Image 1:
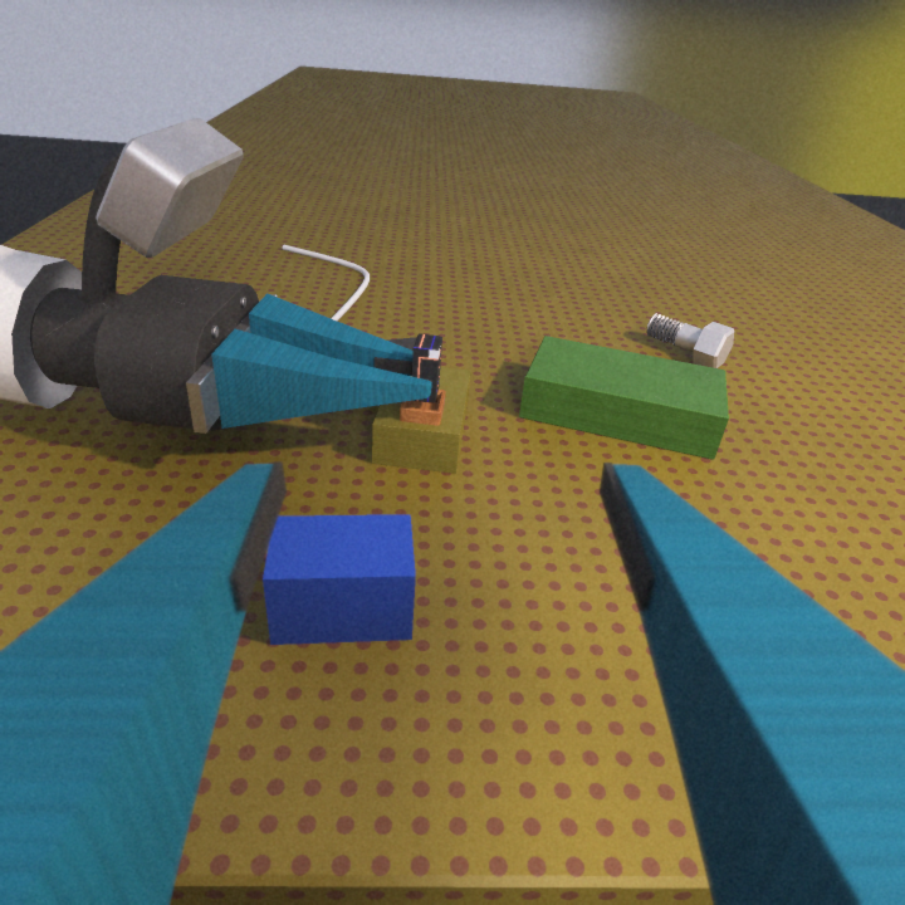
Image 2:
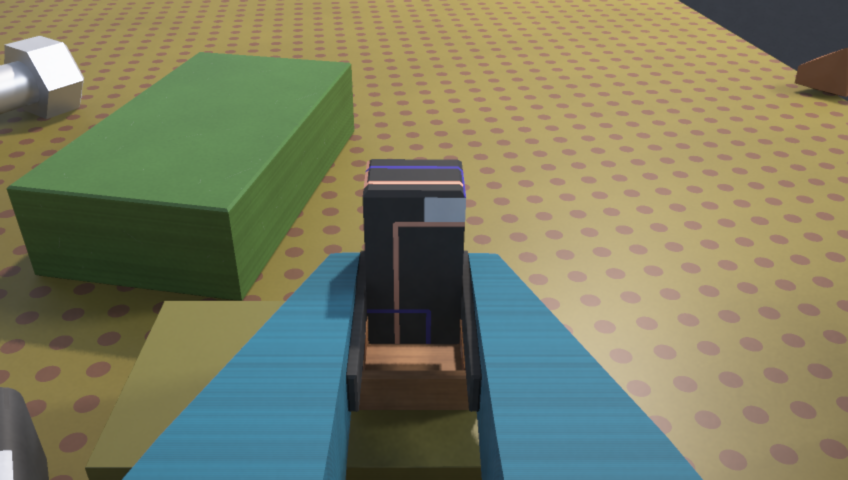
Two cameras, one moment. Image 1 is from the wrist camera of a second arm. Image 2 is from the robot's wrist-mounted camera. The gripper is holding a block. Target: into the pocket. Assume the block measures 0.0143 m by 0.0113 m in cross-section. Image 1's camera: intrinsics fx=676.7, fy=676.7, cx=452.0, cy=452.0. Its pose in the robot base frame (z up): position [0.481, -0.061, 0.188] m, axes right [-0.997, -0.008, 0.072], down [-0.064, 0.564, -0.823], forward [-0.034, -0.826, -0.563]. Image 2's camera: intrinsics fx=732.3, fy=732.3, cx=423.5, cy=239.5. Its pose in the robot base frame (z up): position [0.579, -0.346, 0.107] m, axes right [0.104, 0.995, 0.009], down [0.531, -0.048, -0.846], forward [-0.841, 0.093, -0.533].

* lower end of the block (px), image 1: [425, 395]
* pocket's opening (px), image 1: [423, 398]
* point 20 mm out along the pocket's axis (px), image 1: [425, 360]
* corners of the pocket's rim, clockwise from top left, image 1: [412, 388], [439, 391], [435, 408], [407, 405]
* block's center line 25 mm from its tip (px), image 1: [427, 346]
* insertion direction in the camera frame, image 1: [-0.07, 0.82, 0.56]
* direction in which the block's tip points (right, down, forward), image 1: [-0.07, 0.82, 0.56]
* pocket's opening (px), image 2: [413, 337]
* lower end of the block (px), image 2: [414, 325]
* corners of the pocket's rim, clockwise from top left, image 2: [367, 312], [460, 313], [464, 364], [362, 364]
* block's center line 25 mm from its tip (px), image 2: [414, 190]
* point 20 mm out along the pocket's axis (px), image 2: [413, 234]
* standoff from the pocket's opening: 2.0 mm
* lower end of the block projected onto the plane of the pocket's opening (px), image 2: [414, 334]
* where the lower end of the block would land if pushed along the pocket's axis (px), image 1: [424, 398]
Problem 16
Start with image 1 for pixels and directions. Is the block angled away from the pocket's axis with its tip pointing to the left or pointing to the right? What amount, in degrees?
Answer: left, 0.1 degrees
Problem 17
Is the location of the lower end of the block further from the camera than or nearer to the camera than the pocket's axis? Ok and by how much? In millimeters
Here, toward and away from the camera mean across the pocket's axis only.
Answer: nearer, 0.1 mm
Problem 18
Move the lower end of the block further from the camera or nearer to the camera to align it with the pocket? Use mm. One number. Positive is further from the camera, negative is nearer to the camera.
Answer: 0.1
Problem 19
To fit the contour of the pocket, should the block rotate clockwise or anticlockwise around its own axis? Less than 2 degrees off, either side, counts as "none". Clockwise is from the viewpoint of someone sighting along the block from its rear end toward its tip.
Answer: none
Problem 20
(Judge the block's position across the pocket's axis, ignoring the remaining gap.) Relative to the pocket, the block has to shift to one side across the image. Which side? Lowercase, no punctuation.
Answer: left
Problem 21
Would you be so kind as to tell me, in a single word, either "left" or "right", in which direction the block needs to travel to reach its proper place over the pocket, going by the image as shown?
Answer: left
